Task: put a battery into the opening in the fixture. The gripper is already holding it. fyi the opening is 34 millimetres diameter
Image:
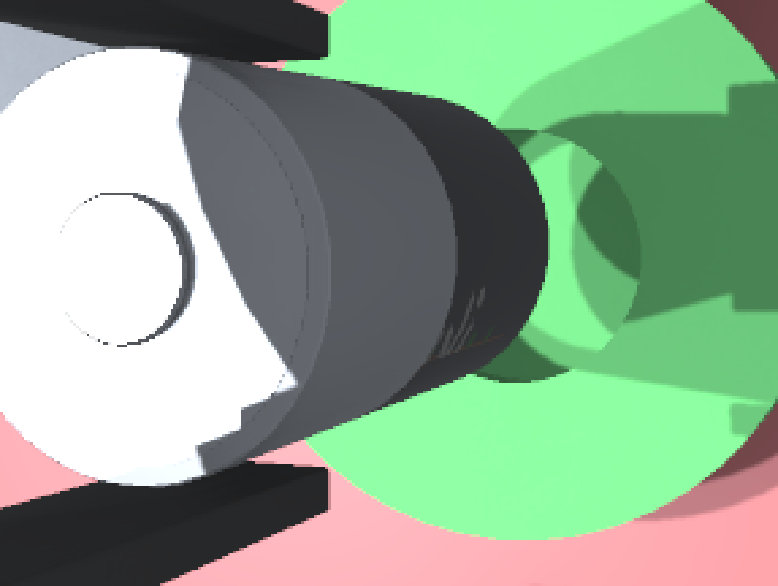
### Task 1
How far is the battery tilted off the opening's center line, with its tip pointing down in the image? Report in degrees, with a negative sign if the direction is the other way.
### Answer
-2
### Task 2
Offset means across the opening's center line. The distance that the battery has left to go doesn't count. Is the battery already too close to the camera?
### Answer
No
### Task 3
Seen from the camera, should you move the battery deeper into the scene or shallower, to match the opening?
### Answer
Shallower
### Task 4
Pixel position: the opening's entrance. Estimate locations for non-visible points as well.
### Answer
(510, 255)
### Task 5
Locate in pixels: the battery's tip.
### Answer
(404, 241)
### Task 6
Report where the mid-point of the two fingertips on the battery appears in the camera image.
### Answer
(254, 262)
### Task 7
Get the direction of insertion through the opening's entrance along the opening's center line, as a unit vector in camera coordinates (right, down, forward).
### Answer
[0.44, -0.01, 0.90]
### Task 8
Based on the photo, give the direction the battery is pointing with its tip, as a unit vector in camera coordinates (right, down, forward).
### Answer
[0.45, -0.04, 0.89]
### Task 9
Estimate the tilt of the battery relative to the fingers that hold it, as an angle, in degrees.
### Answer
3 deg
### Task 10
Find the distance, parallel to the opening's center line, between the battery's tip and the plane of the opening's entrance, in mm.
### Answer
Hard to tell when looking along the axis: about 20 to 40 mm. A look from the side would settle it.
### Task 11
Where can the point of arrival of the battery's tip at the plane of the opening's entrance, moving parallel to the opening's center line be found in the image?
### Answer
(490, 240)
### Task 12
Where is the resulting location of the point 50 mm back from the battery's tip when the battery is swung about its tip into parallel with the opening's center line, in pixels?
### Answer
(202, 244)
